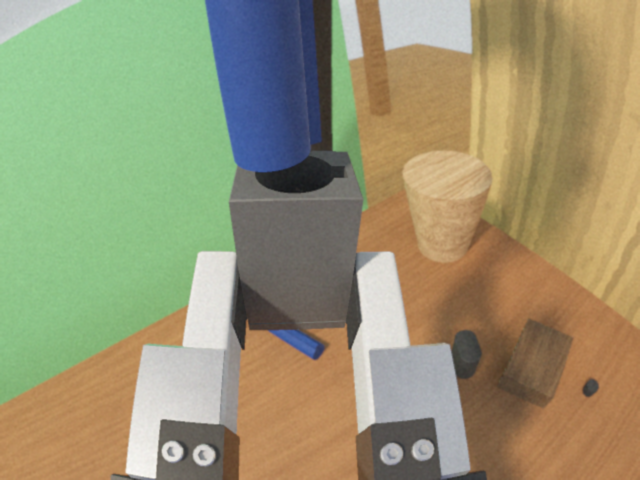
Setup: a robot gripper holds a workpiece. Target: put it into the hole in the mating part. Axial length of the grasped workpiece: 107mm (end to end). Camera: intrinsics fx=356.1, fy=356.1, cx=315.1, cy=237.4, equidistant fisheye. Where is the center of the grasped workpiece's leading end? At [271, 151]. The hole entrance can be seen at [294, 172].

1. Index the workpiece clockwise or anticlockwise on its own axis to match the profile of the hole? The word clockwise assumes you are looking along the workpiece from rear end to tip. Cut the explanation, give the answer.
Clockwise
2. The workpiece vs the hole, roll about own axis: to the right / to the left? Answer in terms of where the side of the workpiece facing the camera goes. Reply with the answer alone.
Right
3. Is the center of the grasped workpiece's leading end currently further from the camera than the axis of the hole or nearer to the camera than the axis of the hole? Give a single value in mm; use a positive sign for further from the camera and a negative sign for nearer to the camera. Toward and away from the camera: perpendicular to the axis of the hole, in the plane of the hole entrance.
-0.3
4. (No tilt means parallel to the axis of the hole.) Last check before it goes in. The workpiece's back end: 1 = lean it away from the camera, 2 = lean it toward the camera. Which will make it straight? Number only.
1
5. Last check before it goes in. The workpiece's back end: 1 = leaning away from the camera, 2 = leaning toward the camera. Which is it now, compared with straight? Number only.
2
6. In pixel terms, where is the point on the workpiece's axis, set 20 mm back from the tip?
[262, 82]
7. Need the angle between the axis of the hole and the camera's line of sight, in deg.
61
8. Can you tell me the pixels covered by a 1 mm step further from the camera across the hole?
1.7
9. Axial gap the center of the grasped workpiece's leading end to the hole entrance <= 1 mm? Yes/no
No
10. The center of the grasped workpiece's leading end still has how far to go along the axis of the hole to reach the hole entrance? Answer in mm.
6.7 mm
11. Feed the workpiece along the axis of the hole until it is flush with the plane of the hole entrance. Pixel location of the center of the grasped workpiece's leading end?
[272, 173]
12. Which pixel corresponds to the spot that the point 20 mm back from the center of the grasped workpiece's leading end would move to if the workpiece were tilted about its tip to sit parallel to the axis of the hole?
[270, 80]
